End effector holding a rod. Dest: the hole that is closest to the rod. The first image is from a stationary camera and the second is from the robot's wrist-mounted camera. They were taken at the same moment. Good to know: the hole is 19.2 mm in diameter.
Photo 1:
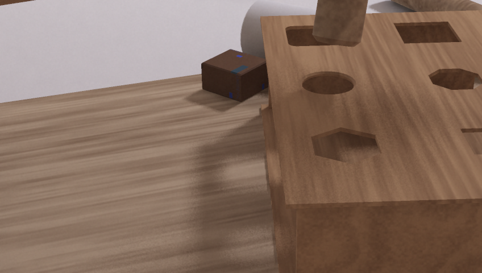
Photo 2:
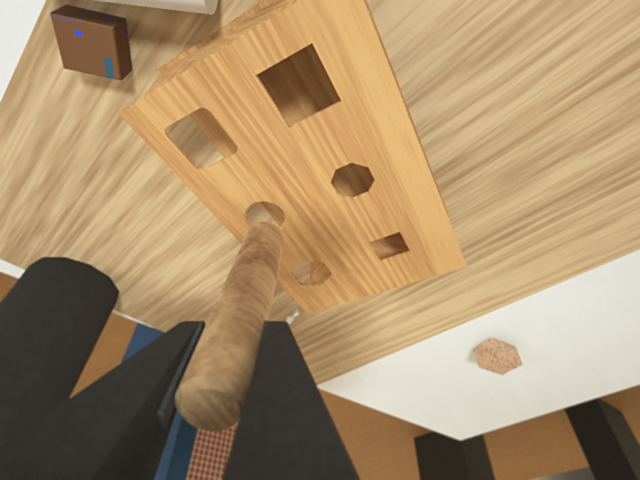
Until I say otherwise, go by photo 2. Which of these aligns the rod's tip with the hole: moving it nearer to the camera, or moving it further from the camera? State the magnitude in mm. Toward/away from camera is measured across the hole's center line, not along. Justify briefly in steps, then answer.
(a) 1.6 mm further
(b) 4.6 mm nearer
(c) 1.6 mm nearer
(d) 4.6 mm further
Photo 2: tip at (265, 237), hole at (265, 217)
Photo 1: tip at (335, 43), hole at (327, 82)
Let g be the gap along the axis, d the offset away from photo 2's camera, and s the offset to the right in photo 2
s ≈ 1.7 mm
In photo 2 it looks 9.0 mm out along the axis: 0.67 g + 0.74 d - 0.01 s = 9.0
In photo 1 it looks 14.0 mm out along the axis: 0.91 g - 0.35 d - 0.23 s = 14.0
Solving: g = 15.2 mm, d = -1.6 mm
Final answer: a

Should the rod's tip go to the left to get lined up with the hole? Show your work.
Tip at (265, 237), hole at (265, 217)
Gap along the axis ≈ 15.3 mm
Pushed straight in, it lands at (269, 216)
Its miss has a component of 3.5 px to the right
Scale that way ≈ 2.04 px/mm
Offset = 3.5 / 2.04 = 1.7 mm
Final answer: Yes

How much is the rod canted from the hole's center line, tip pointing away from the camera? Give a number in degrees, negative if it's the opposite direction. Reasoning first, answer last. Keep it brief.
If it were straight, the rod would be seen about 45° from end-on
It's seen about 25° from end-on
Its rear end leans 45 - 25 = 20° nearer to the camera, so its tip points further from the camera
Final answer: 20

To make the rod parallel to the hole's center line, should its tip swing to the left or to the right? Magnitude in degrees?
4° left
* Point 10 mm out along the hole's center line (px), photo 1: (328, 57)
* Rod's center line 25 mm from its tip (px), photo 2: (257, 262)
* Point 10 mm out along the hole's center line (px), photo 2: (262, 231)
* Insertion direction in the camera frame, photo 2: [0.01, -0.70, 0.72]
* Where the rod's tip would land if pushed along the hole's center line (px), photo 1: (334, 82)
